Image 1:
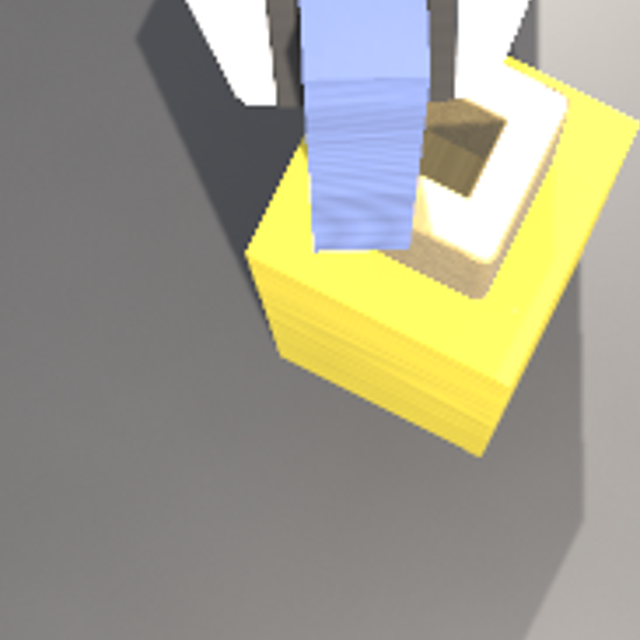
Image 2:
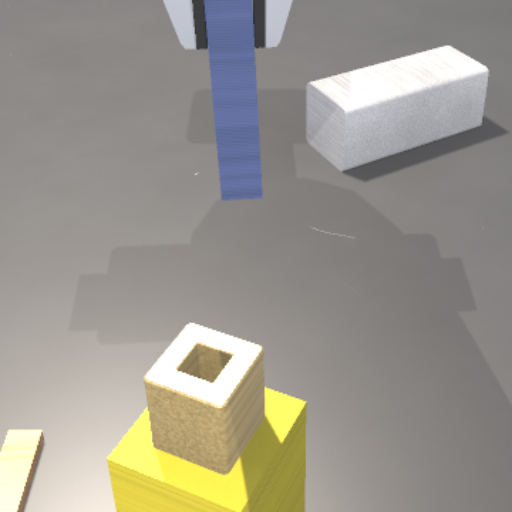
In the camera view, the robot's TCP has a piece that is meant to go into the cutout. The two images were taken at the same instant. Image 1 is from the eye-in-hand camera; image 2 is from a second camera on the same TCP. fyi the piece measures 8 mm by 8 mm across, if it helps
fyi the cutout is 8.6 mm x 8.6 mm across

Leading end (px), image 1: (359, 202)
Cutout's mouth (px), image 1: (448, 139)
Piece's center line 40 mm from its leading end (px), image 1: (363, 35)
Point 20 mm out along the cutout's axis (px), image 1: (454, 83)
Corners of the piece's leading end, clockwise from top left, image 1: (309, 156), (405, 153), (409, 249), (313, 252)
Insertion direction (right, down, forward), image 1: [-0.03, 0.00, 1.00]
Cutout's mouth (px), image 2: (204, 361)
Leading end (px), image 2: (241, 187)
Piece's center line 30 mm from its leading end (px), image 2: (232, 53)
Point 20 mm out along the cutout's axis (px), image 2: (199, 289)
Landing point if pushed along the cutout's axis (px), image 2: (246, 315)
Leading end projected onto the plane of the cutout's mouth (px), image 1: (364, 280)

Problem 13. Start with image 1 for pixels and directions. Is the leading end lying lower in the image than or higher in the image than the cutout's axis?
Lower

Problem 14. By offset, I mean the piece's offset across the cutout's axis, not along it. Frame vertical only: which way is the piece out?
Toward the bottom

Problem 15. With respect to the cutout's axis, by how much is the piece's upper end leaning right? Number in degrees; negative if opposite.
1

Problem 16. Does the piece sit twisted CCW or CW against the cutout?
It sits twisted 29° CCW.

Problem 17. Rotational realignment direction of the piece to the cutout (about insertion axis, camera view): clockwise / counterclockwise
clockwise

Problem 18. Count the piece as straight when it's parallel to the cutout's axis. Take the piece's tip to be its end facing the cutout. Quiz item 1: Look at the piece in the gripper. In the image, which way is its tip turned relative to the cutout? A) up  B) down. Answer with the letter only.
B

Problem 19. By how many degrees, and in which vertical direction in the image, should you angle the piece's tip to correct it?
3° up

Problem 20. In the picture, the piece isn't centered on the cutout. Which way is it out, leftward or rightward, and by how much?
Leftward, 8.4 mm

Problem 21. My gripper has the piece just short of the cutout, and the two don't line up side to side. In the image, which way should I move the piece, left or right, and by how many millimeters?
Right, 8.4 mm

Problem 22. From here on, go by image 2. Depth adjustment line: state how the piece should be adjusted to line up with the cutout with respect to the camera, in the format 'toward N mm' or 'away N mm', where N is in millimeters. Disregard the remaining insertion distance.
toward 13.3 mm
